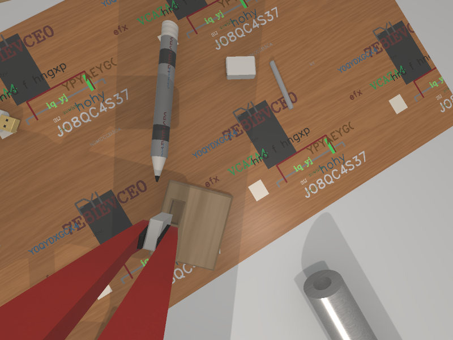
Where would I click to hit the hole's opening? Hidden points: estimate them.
(174, 212)
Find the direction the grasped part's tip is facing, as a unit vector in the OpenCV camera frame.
[-0.06, 0.04, 1.00]
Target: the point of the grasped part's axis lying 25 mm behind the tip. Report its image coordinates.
(153, 234)
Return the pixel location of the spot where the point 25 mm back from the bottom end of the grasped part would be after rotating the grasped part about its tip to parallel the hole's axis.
(153, 234)
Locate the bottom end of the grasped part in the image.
(164, 225)
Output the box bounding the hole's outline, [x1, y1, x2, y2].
[165, 200, 183, 225]
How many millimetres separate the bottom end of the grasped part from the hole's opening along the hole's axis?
Can't tell exactly when looking along the axis: about 21 to 39 mm. A look from the side would help.
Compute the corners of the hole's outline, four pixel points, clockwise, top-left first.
(172, 200), (183, 203), (177, 225), (165, 222)
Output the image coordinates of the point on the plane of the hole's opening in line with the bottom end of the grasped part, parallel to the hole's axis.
(173, 217)
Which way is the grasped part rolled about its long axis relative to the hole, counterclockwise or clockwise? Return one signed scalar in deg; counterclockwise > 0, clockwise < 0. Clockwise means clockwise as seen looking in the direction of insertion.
1.0
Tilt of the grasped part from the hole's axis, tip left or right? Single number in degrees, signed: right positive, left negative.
0.0
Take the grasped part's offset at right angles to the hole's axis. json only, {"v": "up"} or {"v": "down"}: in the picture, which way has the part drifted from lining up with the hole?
{"v": "down"}
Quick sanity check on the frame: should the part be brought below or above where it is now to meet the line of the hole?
Above
